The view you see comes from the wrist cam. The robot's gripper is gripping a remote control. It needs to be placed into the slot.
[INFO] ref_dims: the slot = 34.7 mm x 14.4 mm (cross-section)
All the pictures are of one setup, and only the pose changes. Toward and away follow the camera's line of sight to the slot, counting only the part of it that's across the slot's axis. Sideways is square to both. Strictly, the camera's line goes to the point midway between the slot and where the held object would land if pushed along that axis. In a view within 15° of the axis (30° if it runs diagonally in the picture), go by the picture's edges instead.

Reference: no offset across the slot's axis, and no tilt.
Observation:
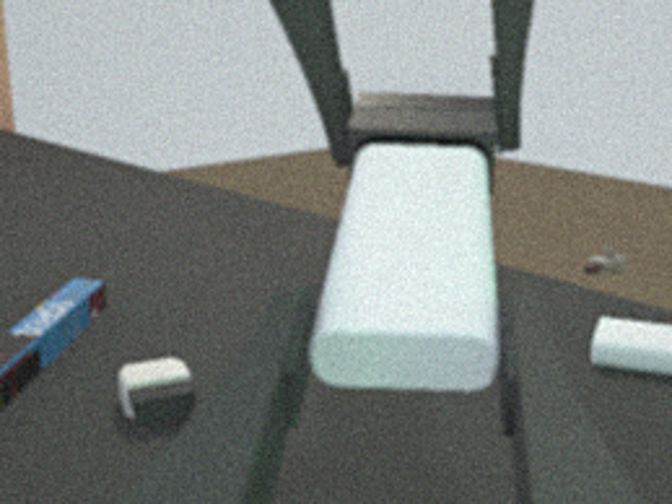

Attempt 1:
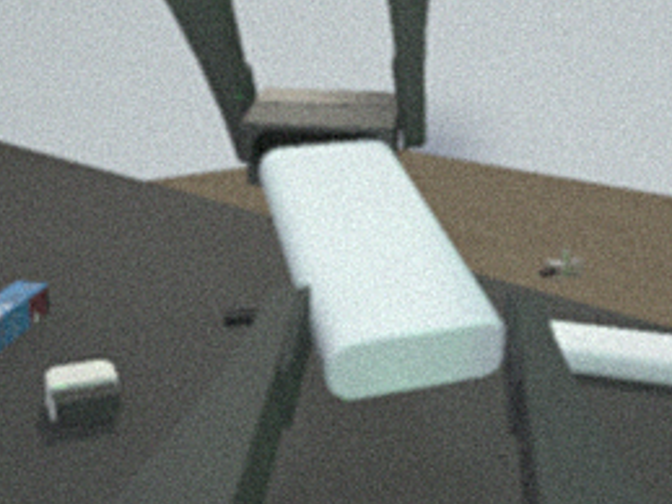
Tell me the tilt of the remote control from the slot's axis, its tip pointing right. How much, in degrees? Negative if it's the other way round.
-18
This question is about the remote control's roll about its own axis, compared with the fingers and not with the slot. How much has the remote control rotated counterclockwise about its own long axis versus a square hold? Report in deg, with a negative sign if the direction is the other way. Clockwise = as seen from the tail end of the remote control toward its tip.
0
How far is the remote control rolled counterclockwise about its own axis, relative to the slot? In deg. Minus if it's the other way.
0
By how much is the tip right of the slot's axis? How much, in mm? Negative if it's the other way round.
2.7
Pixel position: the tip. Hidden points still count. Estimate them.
(327, 167)
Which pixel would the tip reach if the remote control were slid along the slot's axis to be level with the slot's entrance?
(330, 159)
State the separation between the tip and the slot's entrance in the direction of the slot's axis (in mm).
5.3 mm

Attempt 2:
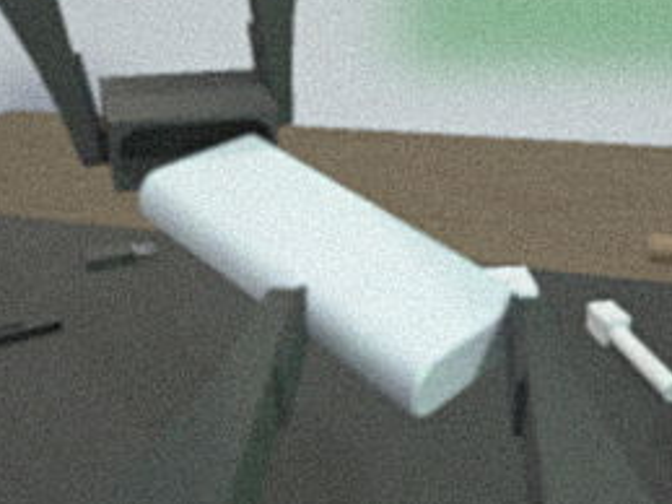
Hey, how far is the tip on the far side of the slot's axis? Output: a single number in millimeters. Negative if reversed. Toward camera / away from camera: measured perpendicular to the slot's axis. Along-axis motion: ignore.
3.0
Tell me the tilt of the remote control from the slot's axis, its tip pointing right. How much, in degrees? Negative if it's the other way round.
-24
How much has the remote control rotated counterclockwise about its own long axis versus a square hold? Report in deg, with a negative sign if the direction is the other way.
-4
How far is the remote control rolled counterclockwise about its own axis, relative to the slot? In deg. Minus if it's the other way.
3
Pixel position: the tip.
(204, 176)
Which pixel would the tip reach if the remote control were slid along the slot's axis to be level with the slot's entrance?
(199, 162)
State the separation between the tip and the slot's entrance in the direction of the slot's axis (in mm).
7.1 mm

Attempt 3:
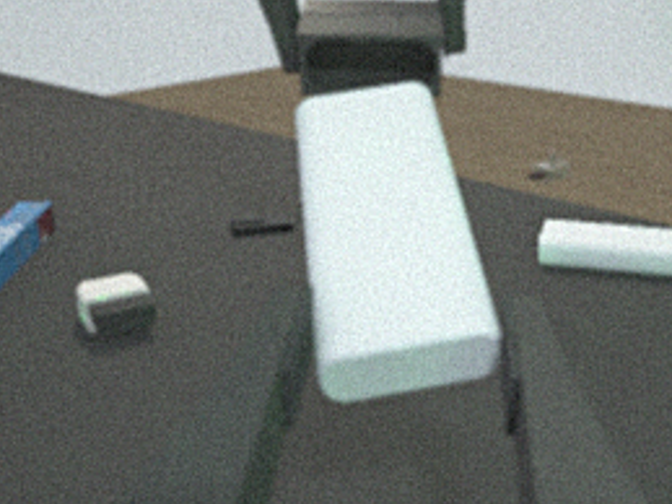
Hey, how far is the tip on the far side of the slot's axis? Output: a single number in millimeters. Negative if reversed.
1.8
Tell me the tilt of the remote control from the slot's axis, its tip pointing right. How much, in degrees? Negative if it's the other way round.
-7
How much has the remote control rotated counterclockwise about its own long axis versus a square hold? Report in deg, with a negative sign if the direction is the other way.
6
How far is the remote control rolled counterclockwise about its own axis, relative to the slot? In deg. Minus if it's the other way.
7
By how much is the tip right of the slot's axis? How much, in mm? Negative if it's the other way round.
-1.3
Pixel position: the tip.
(364, 111)
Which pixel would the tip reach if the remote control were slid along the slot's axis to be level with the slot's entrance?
(365, 71)
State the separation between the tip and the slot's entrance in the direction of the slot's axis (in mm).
24.2 mm

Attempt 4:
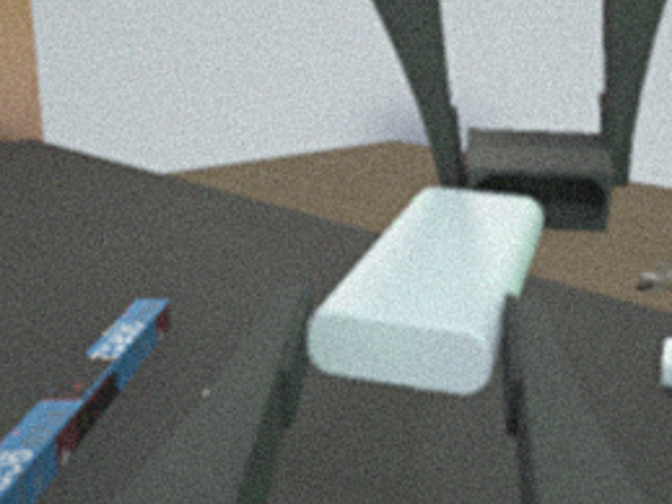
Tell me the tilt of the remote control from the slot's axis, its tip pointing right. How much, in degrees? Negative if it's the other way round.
10
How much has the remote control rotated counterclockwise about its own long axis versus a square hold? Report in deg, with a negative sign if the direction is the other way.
-1
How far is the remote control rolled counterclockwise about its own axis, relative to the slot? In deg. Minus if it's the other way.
0
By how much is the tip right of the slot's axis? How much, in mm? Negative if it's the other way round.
-16.1
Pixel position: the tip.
(478, 215)
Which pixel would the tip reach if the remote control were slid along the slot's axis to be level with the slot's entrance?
(477, 206)
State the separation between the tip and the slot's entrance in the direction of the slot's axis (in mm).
5.5 mm

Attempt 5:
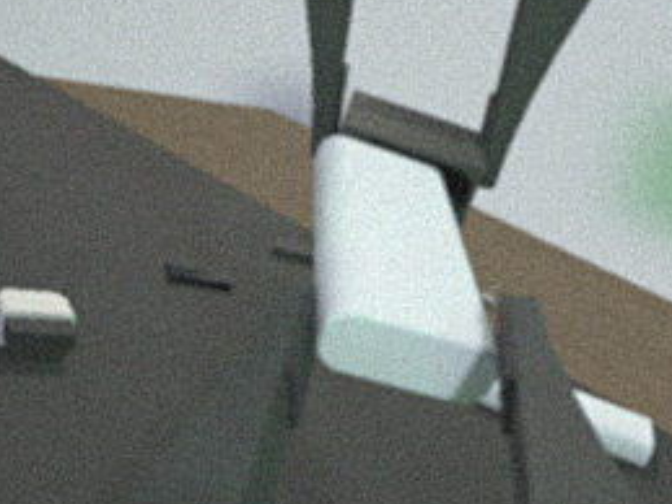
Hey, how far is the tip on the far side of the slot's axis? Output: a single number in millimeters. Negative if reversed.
-2.1
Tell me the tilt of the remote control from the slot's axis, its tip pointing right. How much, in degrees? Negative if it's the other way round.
-7
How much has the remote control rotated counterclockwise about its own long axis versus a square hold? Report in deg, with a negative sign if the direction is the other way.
-22
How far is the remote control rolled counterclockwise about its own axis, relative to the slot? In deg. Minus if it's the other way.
-4
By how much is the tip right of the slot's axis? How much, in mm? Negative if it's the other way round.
-7.0
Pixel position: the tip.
(378, 173)
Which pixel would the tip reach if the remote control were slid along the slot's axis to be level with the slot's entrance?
(379, 167)
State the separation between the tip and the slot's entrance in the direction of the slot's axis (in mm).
3.4 mm
